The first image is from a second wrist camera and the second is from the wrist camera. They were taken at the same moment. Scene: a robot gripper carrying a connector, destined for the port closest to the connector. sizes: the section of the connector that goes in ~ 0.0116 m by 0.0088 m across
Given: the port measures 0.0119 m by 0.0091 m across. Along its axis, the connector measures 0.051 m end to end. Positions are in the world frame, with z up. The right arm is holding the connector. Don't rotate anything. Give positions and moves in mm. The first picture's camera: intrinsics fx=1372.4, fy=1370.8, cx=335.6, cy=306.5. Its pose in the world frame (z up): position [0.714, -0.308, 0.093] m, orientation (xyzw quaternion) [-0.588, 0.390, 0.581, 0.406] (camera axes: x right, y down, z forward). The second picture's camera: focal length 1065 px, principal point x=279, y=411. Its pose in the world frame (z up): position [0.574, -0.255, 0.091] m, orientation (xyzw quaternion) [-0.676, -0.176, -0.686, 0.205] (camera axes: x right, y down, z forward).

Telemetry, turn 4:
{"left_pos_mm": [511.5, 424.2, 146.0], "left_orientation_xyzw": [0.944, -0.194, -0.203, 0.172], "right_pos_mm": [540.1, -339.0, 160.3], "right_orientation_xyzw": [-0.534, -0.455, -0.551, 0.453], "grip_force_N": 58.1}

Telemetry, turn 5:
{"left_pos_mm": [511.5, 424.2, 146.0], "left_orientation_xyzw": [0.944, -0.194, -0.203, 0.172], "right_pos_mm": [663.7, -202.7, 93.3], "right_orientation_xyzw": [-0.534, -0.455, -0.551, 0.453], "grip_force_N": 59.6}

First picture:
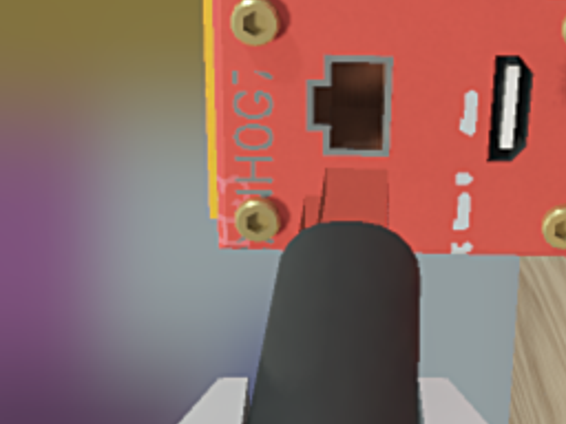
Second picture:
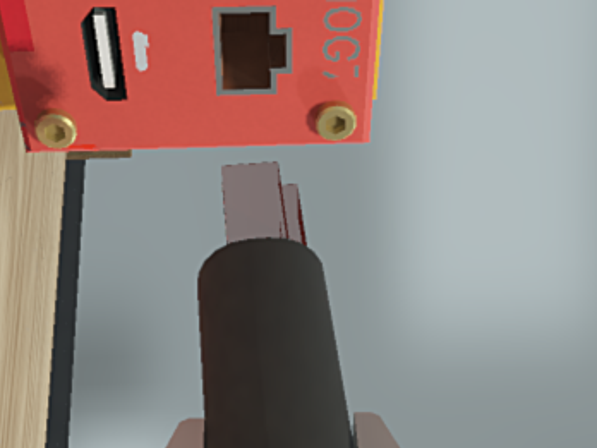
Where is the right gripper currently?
[663.7, -202.7, 93.3]
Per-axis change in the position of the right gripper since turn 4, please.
[123.6, 136.3, -67.0]
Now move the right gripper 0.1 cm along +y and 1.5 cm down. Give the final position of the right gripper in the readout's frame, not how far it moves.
[663.7, -201.7, 78.3]
